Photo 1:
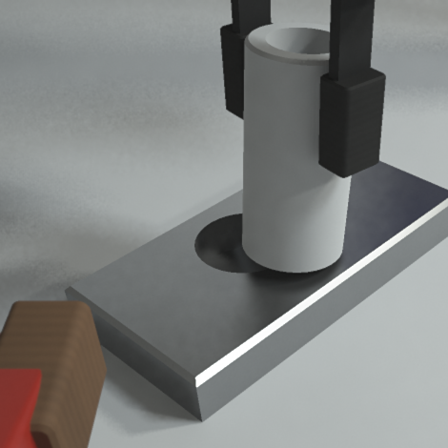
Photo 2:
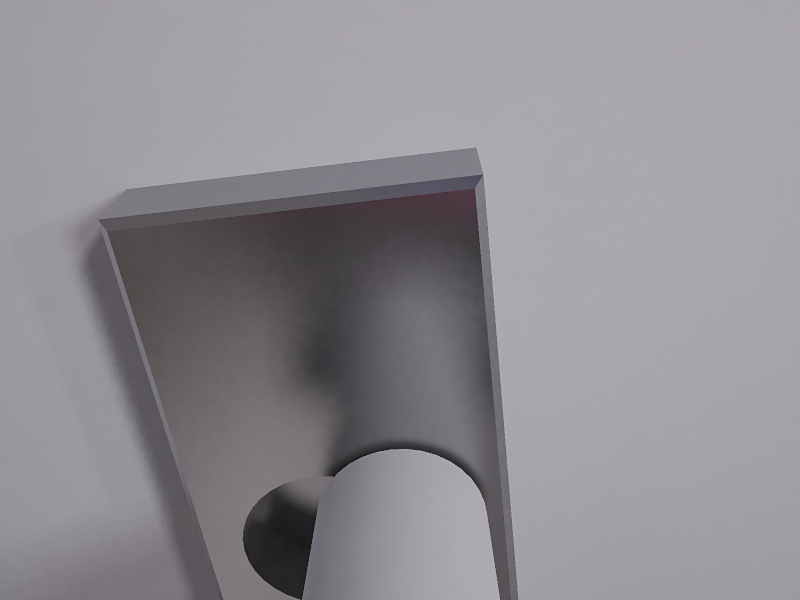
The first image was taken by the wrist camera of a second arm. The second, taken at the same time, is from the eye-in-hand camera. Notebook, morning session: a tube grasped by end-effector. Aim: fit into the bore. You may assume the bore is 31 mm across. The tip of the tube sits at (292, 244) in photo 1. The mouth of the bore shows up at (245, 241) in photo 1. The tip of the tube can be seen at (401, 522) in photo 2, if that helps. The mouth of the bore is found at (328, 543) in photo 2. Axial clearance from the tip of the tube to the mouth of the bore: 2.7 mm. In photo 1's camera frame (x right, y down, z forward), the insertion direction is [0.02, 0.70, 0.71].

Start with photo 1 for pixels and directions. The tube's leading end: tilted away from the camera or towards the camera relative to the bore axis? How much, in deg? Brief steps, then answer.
Leading end at (292, 244)
50 mm back along its center line: (303, 72)
If it were straight, that would be at (287, 76)
The difference has a component of 5.3 px away from the camera
At about 1.73 px/mm, that's 5.3 / 1.73 = 3.1 mm
Its back end leans asin(3.1 / 50) = 4° that way, so its leading end points towards the camera
=> 4° towards
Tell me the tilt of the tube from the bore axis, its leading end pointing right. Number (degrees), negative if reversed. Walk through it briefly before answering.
Leading end at (292, 244)
50 mm back along its center line: (303, 72)
If it were straight, that would be at (287, 76)
The difference has a component of 17.0 px right
At about 4.02 px/mm, that's 17.0 / 4.02 = 4.2 mm
Its back end leans asin(4.2 / 50) = 5° that way, so its leading end points left
=> -5
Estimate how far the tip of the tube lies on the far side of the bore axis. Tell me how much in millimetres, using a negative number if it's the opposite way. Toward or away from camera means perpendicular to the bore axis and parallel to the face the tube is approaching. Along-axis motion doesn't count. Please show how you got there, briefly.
Photo 1: leading end at (292, 244), bore at (245, 241)
Photo 2: leading end at (401, 522), bore at (328, 543)
Let g be the gap along the axis, d the offset away from photo 1's camera, and s the offset to the right in photo 1
s ≈ 14.0 mm
In photo 1 it looks -1.8 mm out along the axis: 0.82 g + 0.58 d - 0.02 s = -1.8
In photo 2 it looks 12.3 mm across the axis (right is positive): -0.88 d + 0.48 s = 12.3
Solving: g = 2.6 mm, d = -6.3 mm
=> -6.3
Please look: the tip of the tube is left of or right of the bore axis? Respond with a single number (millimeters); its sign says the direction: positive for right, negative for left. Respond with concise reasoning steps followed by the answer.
Leading end at (292, 244), bore at (245, 241)
Gap along the axis ≈ 2.7 mm
Pushed straight in, it lands at (292, 251)
Its miss has a component of 46.6 px right
Scale that way ≈ 3.32 px/mm
Offset = 46.6 / 3.32 = 14.0 mm
=> 14.0
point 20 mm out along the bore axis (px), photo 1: (240, 183)
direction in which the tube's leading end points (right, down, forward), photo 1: [-0.06, 0.75, 0.66]
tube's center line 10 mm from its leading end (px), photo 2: (401, 561)
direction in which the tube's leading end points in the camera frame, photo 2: [0.00, -0.36, 0.93]
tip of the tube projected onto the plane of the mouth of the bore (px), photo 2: (402, 511)
